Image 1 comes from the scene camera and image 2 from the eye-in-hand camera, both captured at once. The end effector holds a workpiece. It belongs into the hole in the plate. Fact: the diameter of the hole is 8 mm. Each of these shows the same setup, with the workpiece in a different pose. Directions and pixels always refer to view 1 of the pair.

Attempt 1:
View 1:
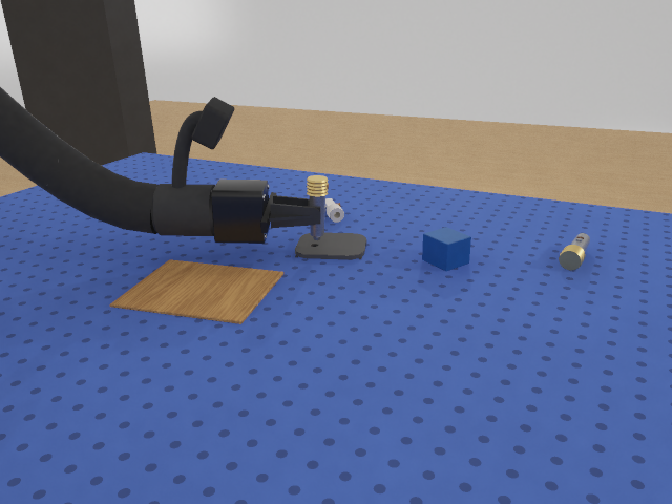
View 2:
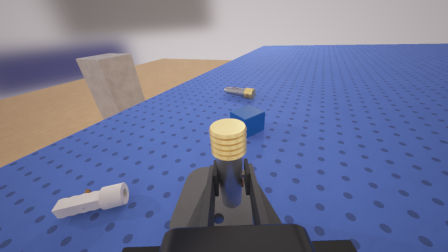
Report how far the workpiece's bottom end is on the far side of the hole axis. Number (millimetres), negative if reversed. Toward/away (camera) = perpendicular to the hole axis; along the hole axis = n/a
-10.6
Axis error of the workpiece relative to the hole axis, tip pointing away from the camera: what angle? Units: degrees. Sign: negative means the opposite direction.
0
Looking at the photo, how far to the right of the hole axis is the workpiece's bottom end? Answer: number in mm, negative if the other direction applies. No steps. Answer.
2.9
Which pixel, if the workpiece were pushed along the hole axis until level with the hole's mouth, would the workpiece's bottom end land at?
[317, 248]

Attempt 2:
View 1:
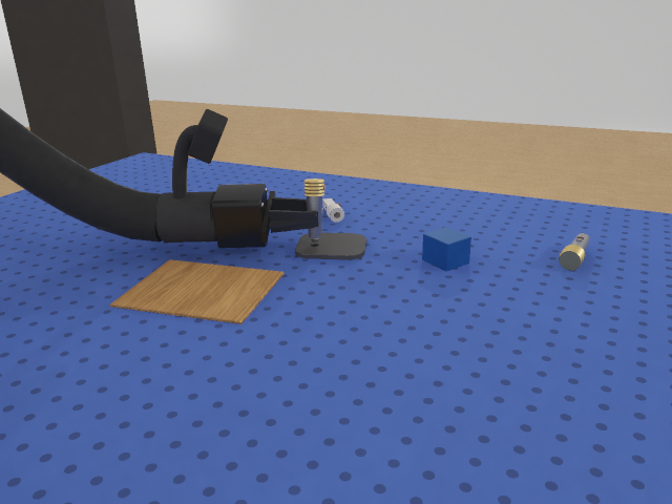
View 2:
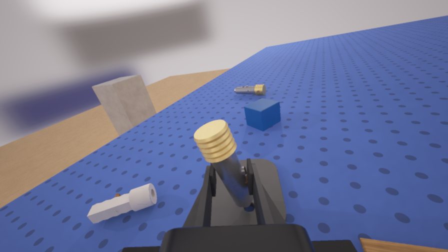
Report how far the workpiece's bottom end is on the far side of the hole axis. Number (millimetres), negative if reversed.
1.6
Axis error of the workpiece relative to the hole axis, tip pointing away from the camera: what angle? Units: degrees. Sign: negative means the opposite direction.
-10
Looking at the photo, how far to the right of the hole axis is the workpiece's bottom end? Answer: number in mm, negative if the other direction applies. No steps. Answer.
0.8
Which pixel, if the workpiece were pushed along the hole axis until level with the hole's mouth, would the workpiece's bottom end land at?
[315, 244]

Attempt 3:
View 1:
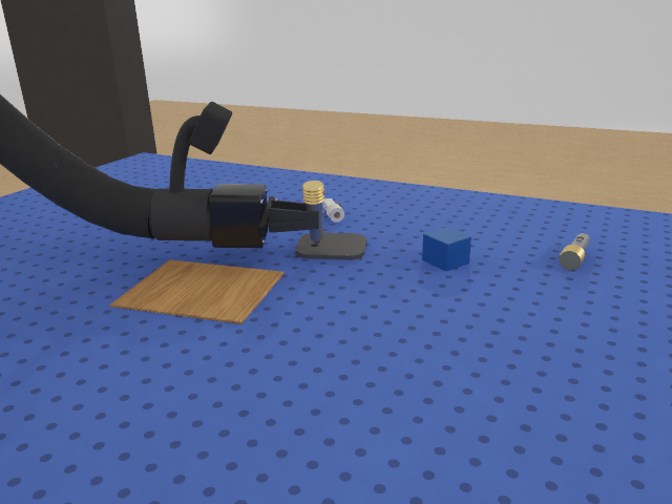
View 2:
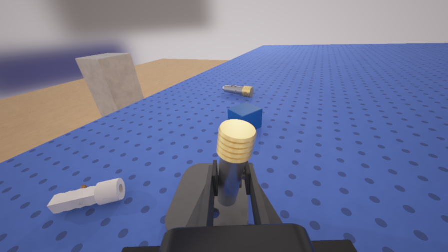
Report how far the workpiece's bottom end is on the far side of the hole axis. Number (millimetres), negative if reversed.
-9.2
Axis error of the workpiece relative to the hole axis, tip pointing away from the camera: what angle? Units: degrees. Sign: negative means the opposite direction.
9
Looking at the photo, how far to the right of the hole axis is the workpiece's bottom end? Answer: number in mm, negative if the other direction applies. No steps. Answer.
3.0
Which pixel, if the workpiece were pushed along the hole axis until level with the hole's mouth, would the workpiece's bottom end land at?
[317, 248]

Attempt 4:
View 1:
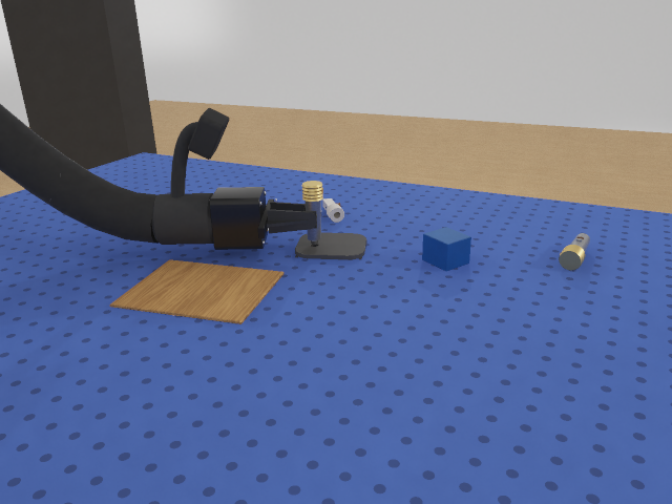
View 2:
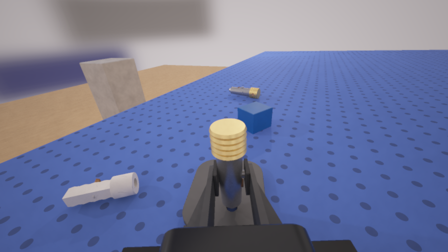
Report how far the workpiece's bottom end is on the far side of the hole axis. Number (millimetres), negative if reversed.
-0.1
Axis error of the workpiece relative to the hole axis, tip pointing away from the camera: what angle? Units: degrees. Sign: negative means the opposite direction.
0
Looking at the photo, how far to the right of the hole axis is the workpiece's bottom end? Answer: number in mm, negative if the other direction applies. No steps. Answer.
0.0
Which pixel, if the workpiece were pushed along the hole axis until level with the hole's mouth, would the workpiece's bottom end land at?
[314, 245]

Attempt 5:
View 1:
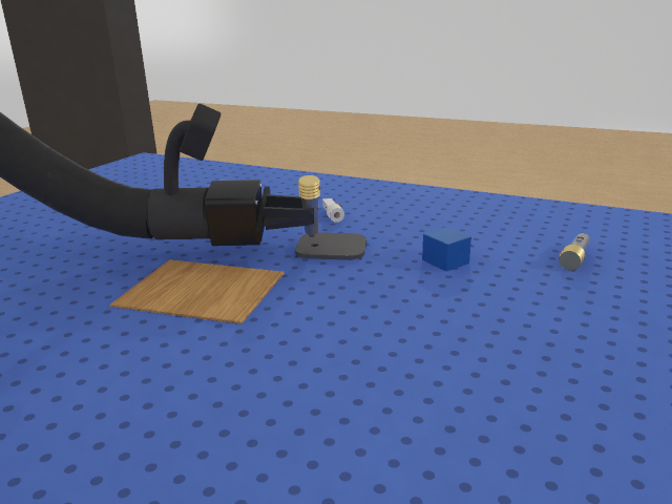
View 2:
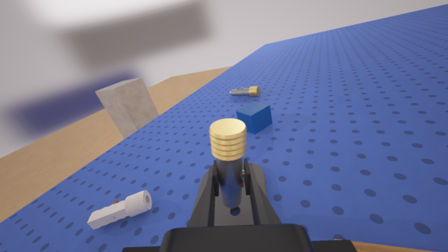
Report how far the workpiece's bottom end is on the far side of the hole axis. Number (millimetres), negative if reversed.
0.3
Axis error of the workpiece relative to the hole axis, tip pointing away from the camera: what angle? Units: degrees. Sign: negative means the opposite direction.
11
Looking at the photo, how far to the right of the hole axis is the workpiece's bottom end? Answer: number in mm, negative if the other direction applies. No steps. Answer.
-2.4
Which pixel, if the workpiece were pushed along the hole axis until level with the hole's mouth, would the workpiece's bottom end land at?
[312, 245]

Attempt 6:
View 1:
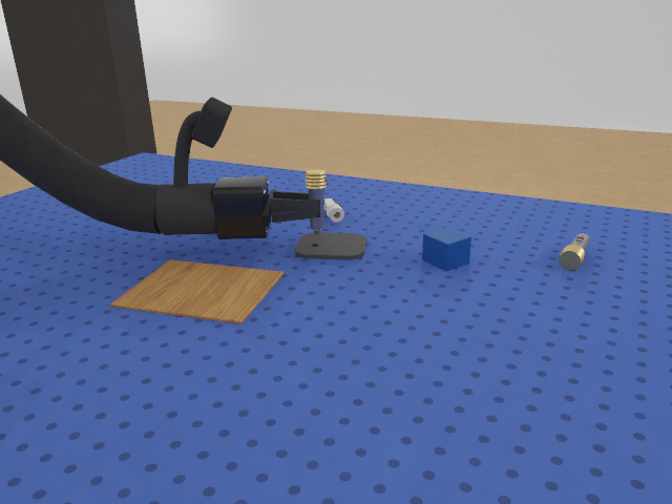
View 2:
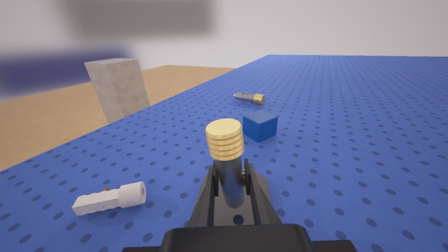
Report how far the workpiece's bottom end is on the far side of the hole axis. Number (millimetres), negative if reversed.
1.9
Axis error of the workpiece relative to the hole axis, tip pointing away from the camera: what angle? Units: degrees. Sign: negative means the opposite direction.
-6
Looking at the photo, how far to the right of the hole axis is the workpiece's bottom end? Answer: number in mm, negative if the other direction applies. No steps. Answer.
3.4
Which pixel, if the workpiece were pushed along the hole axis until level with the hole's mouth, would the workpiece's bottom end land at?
[317, 244]
